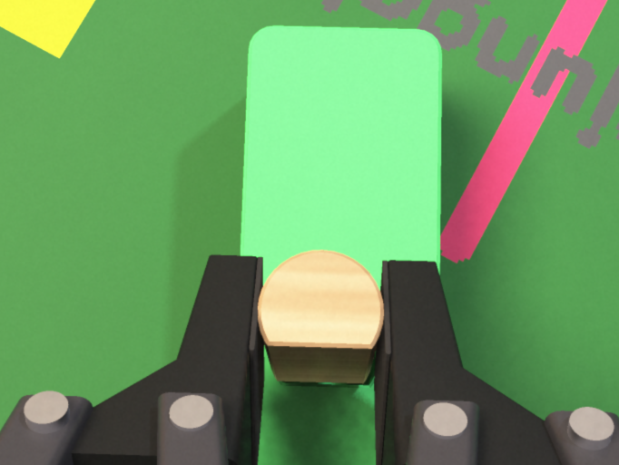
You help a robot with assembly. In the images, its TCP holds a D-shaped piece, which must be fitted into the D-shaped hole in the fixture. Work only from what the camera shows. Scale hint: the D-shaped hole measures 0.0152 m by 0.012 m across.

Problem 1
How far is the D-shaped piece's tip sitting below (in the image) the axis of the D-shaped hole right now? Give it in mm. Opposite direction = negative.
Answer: 0.0
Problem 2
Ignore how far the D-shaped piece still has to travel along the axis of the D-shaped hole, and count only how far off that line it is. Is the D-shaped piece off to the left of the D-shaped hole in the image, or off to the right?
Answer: It's off to the left.
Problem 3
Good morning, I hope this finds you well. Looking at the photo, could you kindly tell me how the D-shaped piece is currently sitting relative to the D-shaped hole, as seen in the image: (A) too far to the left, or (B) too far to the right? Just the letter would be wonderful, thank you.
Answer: A
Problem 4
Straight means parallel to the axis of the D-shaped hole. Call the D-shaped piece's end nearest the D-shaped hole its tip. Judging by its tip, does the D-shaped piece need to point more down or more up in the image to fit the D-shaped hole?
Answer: up
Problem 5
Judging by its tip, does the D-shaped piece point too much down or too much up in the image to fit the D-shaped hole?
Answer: down
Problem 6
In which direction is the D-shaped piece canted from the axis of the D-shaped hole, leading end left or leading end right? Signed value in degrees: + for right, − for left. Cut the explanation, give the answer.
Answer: 0
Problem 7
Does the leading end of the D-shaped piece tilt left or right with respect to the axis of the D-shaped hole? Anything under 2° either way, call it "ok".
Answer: ok
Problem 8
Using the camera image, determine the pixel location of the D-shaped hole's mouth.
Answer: (326, 353)
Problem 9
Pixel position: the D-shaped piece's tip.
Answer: (321, 352)
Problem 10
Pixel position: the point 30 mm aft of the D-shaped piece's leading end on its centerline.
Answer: (320, 311)
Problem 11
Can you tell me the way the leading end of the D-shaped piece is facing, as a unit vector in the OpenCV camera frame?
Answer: [0.01, 0.29, 0.96]
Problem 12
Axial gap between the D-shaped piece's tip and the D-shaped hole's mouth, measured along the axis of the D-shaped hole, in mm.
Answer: Hard to tell when looking along the axis: roughly 0 to 8 mm. A side view would settle it.
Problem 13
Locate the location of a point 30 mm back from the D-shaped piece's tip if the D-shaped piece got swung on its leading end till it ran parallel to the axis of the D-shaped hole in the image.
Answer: (319, 341)
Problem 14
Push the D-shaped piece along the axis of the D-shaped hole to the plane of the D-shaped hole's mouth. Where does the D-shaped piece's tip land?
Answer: (321, 353)
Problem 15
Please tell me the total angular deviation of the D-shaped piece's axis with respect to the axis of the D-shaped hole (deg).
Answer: 7°
